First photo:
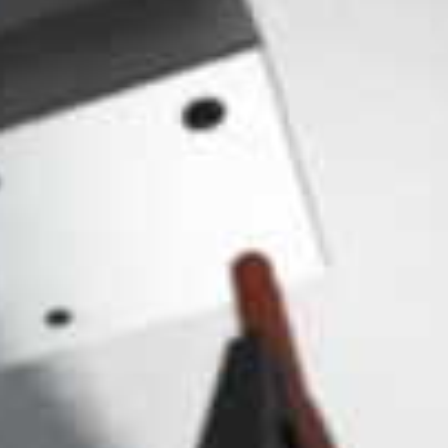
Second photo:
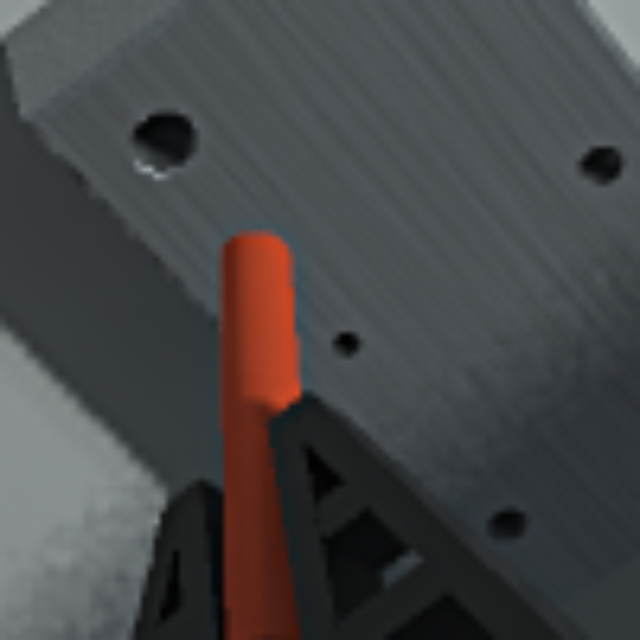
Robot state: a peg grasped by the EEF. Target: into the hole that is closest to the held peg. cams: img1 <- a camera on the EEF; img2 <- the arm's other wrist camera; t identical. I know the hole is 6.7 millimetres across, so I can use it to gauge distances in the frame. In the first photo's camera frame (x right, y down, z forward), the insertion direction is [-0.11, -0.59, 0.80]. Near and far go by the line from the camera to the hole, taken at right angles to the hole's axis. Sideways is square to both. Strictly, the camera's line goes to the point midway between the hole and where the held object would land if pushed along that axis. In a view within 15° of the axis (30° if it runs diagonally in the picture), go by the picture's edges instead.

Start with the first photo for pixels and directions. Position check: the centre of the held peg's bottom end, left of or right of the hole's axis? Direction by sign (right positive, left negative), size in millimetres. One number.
0.0

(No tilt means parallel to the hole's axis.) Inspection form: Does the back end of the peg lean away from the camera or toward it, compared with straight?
The back end leans 15° toward the camera.

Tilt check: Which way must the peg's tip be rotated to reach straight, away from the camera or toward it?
The tip must be rotated 15° toward the camera.

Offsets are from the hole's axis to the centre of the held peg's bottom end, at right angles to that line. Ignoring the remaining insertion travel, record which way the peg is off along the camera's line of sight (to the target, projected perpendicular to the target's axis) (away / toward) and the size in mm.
Away, 4.1 mm

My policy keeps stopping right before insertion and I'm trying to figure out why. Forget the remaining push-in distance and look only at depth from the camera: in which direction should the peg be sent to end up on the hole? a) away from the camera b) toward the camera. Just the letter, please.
b
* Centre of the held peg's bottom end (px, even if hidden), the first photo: (250, 265)
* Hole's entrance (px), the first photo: (204, 114)
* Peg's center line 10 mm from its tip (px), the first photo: (261, 313)
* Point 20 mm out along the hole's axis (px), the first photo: (235, 217)
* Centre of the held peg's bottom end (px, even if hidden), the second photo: (254, 252)
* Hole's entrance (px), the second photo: (164, 143)
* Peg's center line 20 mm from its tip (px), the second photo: (262, 432)
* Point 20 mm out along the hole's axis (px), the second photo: (204, 249)
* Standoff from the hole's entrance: 24.8 mm
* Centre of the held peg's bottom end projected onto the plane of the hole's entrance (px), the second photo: (197, 119)
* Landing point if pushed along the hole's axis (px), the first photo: (210, 134)

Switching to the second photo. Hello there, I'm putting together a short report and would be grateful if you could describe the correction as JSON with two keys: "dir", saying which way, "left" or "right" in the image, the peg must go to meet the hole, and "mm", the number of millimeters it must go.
{"dir": "left", "mm": 4.0}

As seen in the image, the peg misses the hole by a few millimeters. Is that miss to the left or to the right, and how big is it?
To the right, 4.0 mm
